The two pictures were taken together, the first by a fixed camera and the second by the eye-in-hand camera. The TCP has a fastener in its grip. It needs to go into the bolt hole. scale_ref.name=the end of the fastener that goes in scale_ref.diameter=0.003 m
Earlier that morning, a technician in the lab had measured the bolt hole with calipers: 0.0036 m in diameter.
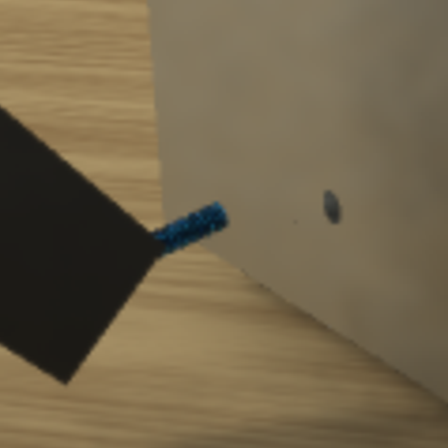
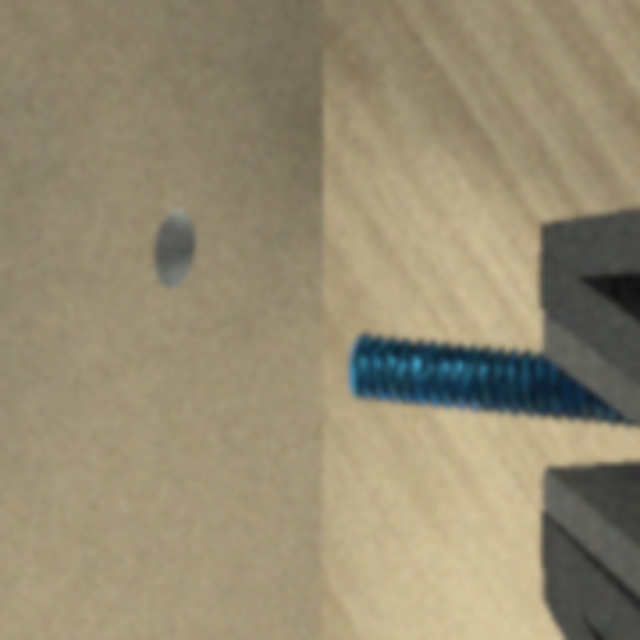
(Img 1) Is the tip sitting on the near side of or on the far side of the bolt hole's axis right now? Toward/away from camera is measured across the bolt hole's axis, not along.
far side

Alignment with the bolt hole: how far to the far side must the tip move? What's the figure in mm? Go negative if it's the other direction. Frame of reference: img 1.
-3
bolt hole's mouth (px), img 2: (174, 248)
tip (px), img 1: (221, 214)
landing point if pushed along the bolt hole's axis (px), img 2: (167, 339)
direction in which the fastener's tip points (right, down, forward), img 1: [0.82, -0.34, 0.46]
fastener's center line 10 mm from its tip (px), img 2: (572, 387)
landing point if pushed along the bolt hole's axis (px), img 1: (311, 189)
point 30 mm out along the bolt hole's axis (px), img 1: (63, 283)
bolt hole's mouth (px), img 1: (331, 207)

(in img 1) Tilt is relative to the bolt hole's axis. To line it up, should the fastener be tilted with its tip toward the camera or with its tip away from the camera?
Tilt it 5° with its tip away from the camera.
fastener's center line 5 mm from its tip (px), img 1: (178, 234)

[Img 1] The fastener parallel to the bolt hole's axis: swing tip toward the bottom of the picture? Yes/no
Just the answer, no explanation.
yes
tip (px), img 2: (358, 365)
